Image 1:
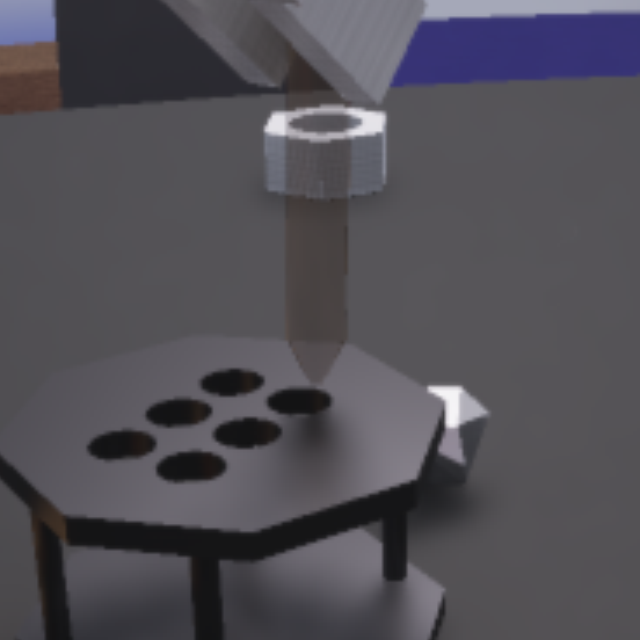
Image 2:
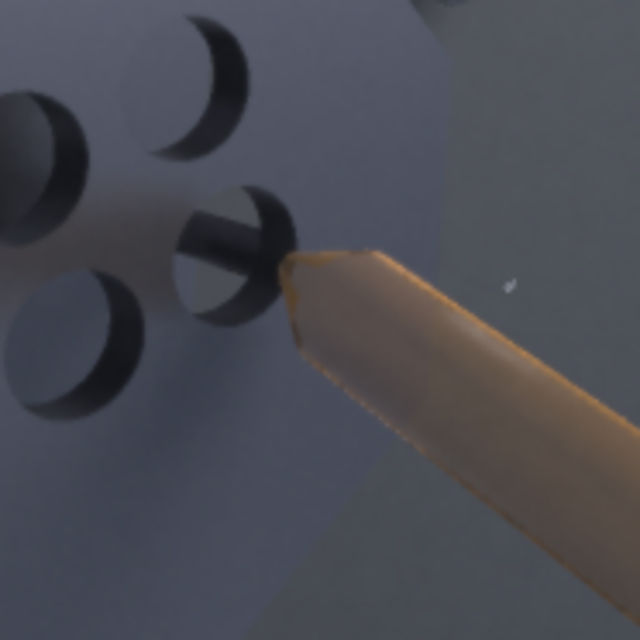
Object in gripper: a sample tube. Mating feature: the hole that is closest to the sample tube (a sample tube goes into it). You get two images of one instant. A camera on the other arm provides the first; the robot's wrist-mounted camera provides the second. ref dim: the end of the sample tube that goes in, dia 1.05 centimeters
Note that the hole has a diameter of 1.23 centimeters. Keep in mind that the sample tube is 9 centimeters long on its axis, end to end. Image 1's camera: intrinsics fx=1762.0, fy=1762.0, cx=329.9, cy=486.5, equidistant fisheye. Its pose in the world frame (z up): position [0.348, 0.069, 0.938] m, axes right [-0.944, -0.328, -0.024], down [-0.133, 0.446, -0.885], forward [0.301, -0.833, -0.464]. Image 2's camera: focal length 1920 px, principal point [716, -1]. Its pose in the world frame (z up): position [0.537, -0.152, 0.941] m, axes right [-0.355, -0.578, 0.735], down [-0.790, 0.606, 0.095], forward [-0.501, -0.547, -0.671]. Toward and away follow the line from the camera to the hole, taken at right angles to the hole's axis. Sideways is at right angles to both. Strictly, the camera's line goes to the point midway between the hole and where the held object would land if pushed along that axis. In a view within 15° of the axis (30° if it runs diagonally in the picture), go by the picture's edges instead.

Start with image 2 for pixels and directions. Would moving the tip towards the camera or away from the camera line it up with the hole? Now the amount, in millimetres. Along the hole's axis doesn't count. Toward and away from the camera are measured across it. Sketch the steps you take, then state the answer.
Image 2: tip at [292, 267], hole at [237, 256]
Image 1: tip at [316, 381], hole at [299, 401]
Let g be the gap along the axis, d the offset away from image 2's camera, and s the offset downward in image 2
s ≈ -0.5 mm
In image 2 it looks 4.7 mm out along the axis: 0.59 g + 0.81 d = 4.7
In image 1 it looks 3.6 mm out along the axis: 0.91 g + 0.08 d - 0.41 s = 3.6
Solving: g = 3.4 mm, d = 3.3 mm
Answer: Towards, 3.3 mm
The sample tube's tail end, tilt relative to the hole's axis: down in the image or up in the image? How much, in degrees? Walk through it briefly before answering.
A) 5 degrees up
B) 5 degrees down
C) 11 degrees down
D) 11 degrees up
Tip at [292, 267]
30 mm back along its center line: [494, 417]
If it were straight, that would be at [526, 343]
The difference has a component of 80.5 px down in the image
At about 13.7 px/mm, that's 80.5 / 13.7 = 5.9 mm
Its tail end leans asin(5.9 / 30) = 11° that way, so its tip points up in the image
Answer: C
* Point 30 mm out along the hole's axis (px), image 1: [294, 246]
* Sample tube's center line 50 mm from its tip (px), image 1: [318, 137]
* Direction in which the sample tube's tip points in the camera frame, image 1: [-0.01, 0.78, 0.63]
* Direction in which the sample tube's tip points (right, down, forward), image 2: [-0.66, -0.27, 0.70]
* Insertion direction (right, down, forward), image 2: [-0.74, -0.10, 0.67]
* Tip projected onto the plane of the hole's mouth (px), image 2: [269, 260]
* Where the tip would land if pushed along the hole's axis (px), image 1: [316, 397]
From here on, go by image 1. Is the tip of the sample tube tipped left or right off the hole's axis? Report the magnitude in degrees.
Left, 2 degrees
